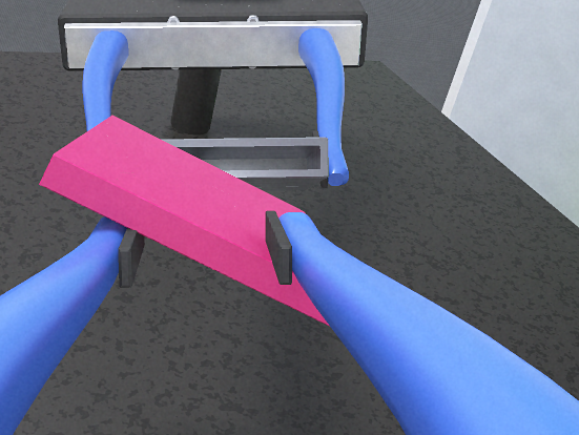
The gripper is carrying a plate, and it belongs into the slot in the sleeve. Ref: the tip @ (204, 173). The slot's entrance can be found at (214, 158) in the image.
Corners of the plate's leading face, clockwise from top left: (112, 115), (304, 211), (294, 229), (103, 133)
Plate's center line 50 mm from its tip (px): (205, 206)
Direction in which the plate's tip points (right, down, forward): [-0.03, -0.17, 0.98]

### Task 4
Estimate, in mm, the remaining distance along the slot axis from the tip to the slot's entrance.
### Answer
Can't tell exactly from nearly end-on: roughly 0 to 15 mm. A look from the side would settle it.

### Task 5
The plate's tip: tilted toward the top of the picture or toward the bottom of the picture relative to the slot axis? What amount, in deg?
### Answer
Up, 12.9°

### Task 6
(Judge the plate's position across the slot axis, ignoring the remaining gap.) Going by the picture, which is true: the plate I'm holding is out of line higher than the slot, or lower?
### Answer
lower

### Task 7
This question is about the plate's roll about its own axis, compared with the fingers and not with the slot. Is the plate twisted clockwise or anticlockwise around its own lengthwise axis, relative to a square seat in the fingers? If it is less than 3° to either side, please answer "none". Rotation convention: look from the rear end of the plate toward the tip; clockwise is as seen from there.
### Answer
Clockwise

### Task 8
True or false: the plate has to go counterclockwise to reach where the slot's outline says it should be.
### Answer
True.

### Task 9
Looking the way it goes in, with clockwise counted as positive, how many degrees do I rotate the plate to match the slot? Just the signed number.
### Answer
-27.7

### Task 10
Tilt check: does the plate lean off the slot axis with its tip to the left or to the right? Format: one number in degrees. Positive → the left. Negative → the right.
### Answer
1.1
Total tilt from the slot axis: 12.9°
